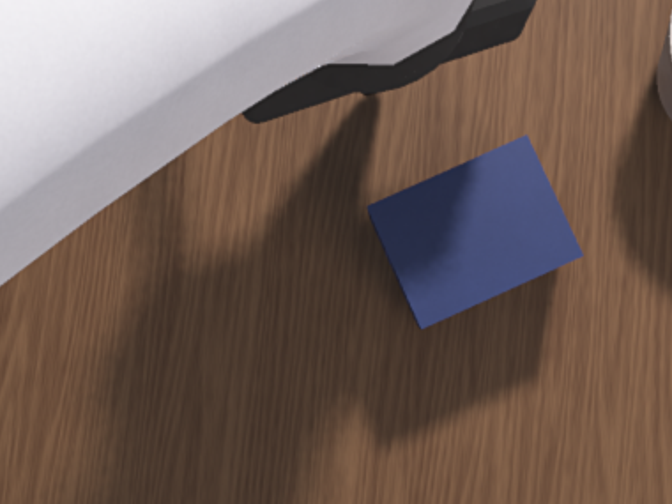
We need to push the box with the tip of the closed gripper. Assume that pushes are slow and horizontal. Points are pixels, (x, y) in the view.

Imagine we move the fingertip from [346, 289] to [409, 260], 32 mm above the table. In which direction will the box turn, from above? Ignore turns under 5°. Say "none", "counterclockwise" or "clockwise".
none
